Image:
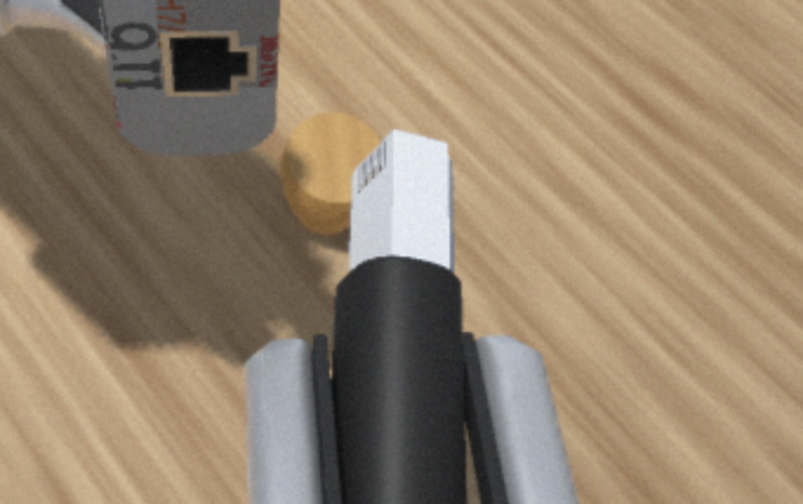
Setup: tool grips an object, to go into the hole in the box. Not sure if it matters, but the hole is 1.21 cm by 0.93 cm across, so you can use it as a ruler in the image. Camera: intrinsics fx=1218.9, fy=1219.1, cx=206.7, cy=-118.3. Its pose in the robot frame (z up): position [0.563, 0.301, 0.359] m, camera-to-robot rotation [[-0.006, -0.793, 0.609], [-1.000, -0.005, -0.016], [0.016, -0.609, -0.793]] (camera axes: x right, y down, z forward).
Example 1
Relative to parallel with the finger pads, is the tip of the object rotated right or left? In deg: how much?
7° right
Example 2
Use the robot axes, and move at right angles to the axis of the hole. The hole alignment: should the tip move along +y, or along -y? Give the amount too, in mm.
22.9 mm +y
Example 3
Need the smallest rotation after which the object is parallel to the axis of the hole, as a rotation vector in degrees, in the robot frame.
[0, 2, 7]
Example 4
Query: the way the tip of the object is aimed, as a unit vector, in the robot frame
[0.99, -0.12, -0.04]
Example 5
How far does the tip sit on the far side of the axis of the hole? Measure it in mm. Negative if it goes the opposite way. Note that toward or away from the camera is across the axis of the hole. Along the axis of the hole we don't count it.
3.0
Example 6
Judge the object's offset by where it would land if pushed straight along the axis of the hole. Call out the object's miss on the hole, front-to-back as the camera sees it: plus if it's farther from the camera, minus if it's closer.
+3.0 mm
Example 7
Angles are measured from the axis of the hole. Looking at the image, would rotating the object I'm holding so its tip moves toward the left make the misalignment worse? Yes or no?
No
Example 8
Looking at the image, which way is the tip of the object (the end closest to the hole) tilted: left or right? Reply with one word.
right
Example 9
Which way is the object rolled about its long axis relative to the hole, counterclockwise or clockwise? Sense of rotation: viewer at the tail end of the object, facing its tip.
clockwise
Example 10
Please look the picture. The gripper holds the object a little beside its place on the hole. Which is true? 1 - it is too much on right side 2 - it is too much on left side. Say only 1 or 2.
1
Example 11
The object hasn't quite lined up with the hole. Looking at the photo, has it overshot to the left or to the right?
It has overshot to the right.
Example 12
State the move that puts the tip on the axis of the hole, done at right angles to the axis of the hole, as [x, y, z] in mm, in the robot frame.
[0.0, 22.9, 0.6]
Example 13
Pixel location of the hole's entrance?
(200, 64)
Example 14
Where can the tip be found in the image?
(399, 156)
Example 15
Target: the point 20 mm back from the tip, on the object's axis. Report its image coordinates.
(397, 328)
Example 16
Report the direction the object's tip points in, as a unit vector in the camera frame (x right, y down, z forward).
[0.11, -0.76, 0.64]
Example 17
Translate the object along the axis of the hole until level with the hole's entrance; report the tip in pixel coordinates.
(388, 68)
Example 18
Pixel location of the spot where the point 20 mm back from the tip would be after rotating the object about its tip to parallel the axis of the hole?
(420, 328)
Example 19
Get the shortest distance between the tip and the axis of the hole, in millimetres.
22.9
